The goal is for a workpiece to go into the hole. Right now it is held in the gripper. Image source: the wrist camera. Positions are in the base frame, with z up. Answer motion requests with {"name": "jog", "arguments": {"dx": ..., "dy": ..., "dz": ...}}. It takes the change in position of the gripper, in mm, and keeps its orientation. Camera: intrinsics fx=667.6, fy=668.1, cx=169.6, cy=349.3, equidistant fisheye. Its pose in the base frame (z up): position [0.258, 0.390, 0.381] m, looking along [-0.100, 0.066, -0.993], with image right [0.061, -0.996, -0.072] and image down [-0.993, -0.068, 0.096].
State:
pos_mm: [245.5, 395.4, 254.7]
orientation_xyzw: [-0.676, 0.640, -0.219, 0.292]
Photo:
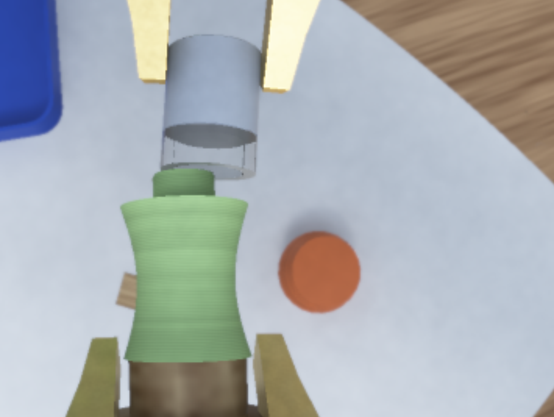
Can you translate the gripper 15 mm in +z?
{"name": "jog", "arguments": {"dx": 0.0, "dy": 0.0, "dz": 15.0}}
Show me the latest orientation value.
[-0.676, 0.640, -0.219, 0.292]
